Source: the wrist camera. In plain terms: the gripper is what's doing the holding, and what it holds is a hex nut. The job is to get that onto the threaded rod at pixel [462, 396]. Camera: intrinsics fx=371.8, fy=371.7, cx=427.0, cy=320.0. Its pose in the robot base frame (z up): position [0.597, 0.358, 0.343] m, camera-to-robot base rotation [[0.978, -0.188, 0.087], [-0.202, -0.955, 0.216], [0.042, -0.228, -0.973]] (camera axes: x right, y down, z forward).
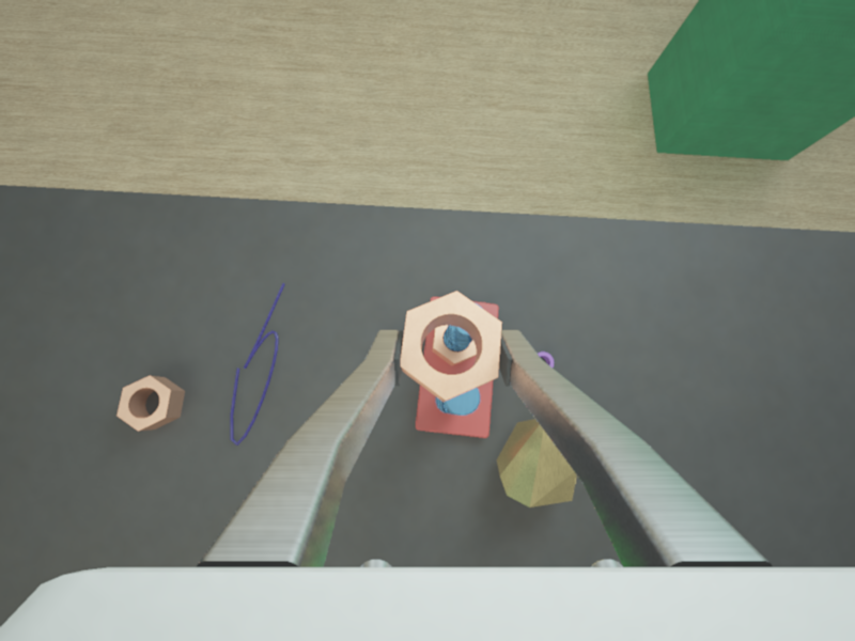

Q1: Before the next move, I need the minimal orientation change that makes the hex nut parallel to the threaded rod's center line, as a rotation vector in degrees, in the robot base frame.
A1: [2, 2, 0]
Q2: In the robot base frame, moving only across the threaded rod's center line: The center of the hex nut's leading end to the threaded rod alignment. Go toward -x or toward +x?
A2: +x
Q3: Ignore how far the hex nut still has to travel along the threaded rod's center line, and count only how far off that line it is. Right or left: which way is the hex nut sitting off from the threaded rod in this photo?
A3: left
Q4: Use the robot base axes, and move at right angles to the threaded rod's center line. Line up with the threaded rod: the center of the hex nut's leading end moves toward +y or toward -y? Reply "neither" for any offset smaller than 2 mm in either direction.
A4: -y
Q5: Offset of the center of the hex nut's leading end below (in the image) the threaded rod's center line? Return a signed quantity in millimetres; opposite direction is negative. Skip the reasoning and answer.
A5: -17.7
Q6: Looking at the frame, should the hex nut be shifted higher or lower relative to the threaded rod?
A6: Lower
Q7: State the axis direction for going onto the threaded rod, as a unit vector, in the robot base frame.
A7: [0.00, 0.00, -1.00]
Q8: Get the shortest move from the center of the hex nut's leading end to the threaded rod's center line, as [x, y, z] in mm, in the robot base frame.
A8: [12.3, -20.6, 0.0]
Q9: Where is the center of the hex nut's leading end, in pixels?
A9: (448, 352)
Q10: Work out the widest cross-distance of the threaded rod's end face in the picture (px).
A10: 35 px
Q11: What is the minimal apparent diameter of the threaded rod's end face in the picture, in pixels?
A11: 33 px
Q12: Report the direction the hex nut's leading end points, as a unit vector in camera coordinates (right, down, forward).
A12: [0.00, 0.25, 0.97]
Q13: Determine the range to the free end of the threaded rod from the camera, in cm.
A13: 24.4 cm
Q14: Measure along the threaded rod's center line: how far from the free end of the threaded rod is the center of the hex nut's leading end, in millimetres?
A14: Unclear from nearly end-on: about 68 to 94 mm. A look from the side would settle it.
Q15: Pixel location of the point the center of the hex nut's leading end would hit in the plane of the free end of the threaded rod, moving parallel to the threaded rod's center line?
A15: (437, 369)
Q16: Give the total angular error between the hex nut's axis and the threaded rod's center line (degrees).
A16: 3°
